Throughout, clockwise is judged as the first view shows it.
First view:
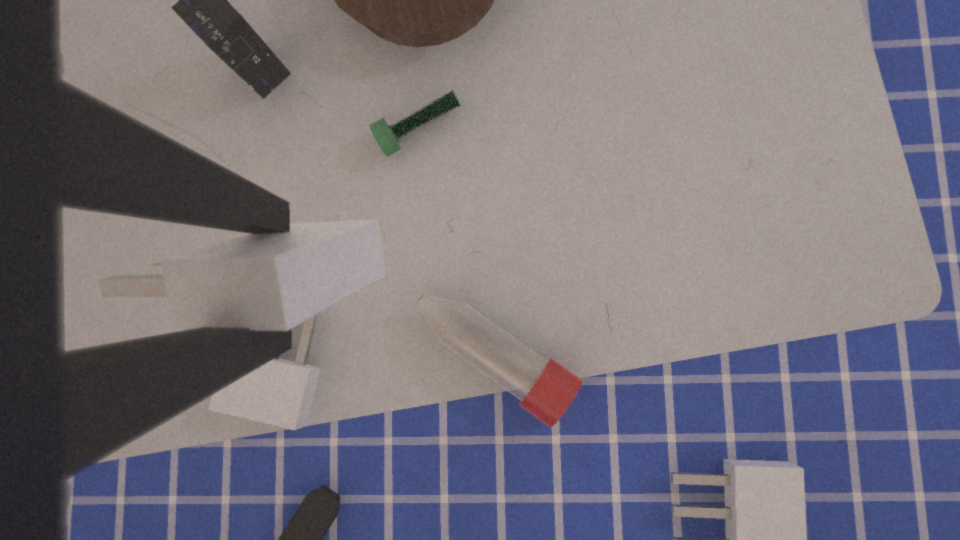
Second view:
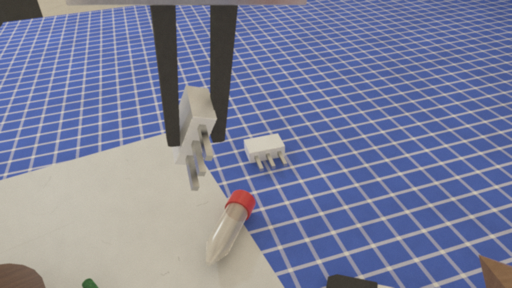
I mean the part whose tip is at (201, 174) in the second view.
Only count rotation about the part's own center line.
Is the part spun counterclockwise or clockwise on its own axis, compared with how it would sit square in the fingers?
counterclockwise
